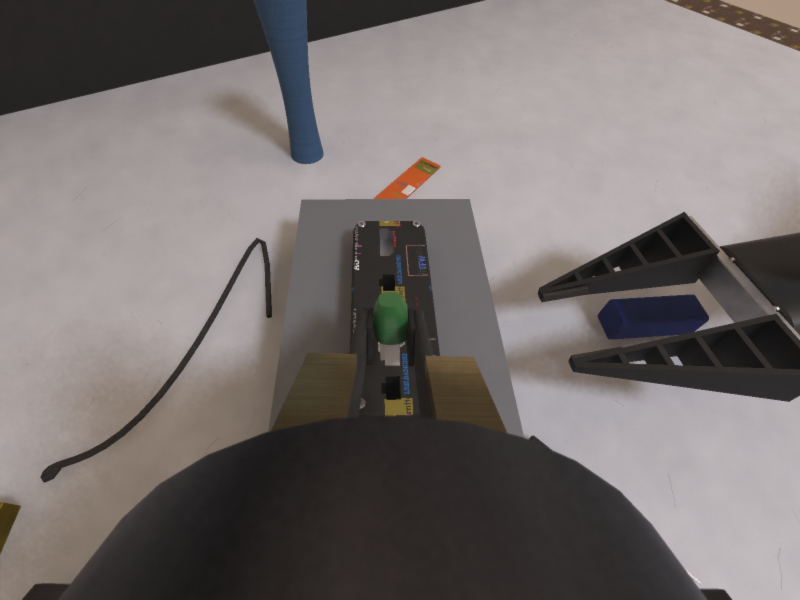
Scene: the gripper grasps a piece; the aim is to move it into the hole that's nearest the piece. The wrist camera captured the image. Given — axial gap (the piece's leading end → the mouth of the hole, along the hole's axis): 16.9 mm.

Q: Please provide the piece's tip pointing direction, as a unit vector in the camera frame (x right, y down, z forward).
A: [0.02, 0.76, 0.64]

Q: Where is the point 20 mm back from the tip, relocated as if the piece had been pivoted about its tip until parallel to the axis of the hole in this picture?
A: (394, 334)

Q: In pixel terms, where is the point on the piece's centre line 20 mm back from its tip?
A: (391, 325)

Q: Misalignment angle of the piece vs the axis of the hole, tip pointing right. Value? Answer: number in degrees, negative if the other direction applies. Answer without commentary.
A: 4

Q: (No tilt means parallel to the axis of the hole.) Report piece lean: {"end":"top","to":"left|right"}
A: {"end":"top","to":"left"}

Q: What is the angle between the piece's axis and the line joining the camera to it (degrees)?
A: 42

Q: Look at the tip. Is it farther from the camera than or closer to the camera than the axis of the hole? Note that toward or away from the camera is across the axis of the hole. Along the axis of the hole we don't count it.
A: Farther

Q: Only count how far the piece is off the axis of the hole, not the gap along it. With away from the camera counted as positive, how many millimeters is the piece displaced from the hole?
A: 8 mm

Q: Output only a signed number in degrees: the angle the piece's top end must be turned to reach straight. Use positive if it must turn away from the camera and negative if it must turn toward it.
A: -14

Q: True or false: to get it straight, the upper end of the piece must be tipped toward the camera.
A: True

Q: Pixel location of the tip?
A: (392, 356)

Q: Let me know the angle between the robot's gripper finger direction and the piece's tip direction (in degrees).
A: 68

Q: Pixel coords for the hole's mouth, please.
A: (393, 387)

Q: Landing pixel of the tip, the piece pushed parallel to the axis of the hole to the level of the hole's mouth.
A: (392, 371)

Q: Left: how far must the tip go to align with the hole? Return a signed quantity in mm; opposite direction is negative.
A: -1

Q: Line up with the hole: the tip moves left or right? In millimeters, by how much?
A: 1 mm right

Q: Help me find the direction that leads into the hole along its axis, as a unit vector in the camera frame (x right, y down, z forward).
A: [-0.04, 0.58, 0.82]

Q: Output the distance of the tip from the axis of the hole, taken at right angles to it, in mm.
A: 8
